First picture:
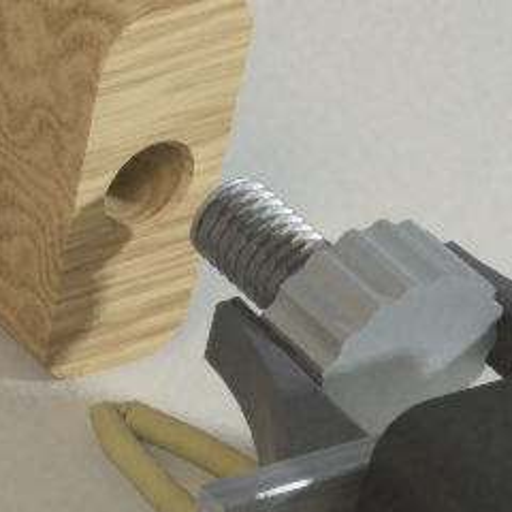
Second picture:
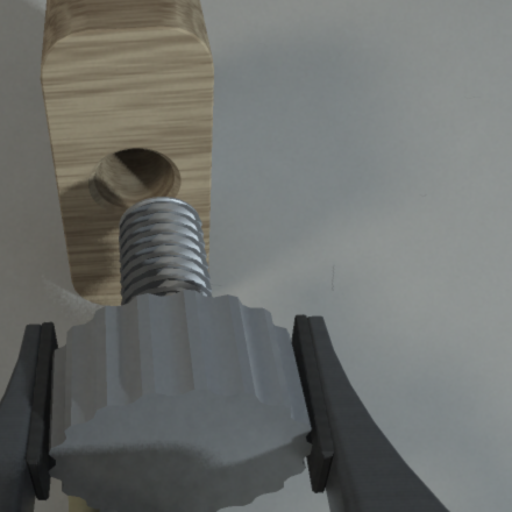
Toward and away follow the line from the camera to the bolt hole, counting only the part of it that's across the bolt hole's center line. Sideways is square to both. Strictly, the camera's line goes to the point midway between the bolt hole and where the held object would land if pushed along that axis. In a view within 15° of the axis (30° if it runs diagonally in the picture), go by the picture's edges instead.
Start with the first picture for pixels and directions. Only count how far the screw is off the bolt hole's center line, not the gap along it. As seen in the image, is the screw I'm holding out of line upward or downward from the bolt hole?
upward
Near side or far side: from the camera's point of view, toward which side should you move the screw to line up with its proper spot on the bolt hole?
Near side
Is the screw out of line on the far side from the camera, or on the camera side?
On the far side from the camera, 0.9 mm.
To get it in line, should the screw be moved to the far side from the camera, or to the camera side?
To the camera side, 0.9 mm.
